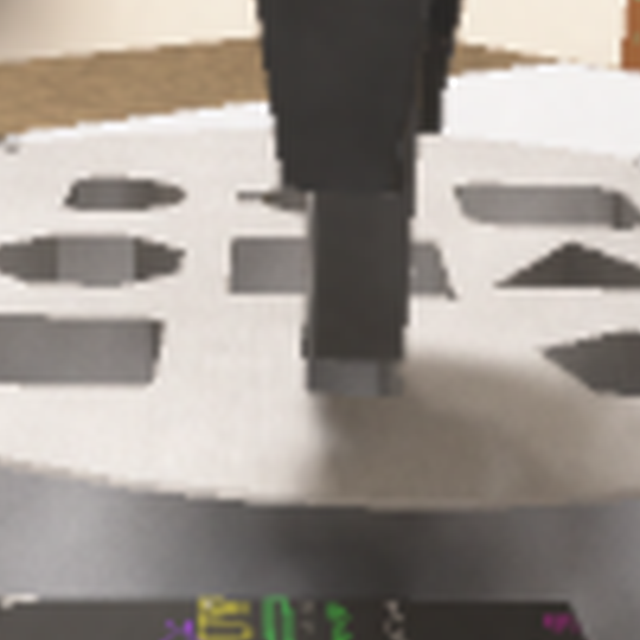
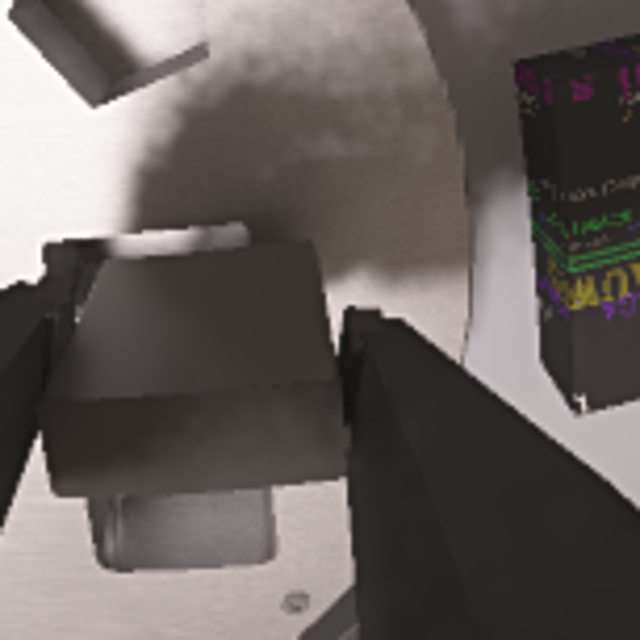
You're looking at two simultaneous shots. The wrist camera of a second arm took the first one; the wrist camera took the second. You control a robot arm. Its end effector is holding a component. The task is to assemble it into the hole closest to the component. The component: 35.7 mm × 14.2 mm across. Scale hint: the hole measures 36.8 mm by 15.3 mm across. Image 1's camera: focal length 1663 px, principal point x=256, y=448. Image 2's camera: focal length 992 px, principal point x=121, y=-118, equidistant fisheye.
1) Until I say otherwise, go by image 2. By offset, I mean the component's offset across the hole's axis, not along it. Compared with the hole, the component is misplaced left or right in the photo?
Right
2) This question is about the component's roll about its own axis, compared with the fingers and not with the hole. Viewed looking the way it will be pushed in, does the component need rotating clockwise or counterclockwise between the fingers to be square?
clockwise
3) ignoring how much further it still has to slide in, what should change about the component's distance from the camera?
make it farther
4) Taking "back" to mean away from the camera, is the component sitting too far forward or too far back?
too far forward
